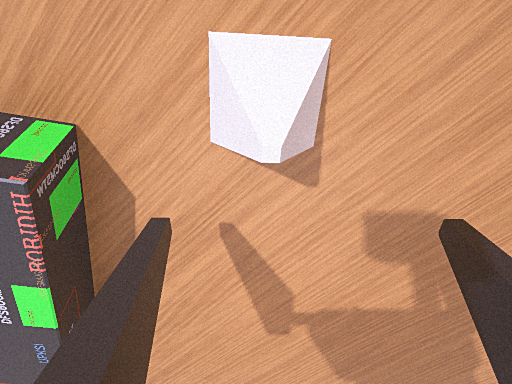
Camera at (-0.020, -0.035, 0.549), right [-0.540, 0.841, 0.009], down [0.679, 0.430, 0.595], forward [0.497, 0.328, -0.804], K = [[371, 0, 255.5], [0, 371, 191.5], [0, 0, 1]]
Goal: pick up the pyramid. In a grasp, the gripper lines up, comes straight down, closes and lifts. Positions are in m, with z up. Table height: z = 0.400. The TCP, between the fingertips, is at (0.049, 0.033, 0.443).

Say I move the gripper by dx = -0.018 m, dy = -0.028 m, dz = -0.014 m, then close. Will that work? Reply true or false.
true

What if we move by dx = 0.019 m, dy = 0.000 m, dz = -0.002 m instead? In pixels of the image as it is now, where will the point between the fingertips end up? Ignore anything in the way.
(277, 252)

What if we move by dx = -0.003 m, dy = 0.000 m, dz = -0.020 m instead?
(304, 189)

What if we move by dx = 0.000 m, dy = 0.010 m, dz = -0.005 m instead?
(324, 226)

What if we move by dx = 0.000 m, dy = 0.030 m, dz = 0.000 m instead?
(366, 255)

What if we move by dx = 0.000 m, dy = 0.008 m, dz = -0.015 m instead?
(317, 208)
